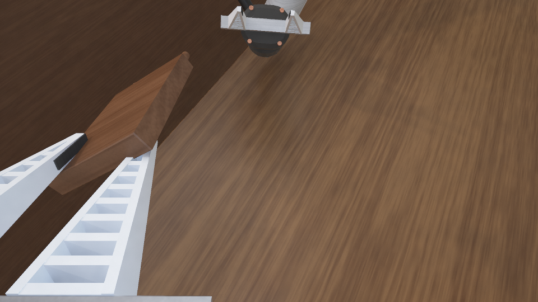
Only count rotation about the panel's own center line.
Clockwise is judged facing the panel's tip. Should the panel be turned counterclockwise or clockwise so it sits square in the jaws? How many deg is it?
Counterclockwise, 30 deg
